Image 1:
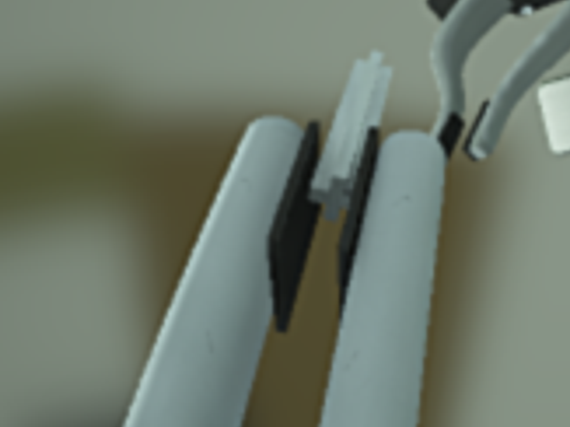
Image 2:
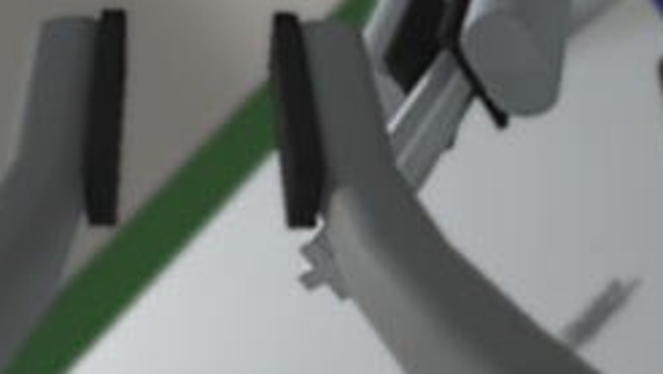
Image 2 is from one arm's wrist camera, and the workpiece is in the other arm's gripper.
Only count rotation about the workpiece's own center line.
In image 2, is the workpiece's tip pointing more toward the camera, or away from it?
toward

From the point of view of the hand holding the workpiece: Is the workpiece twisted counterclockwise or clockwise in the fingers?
clockwise
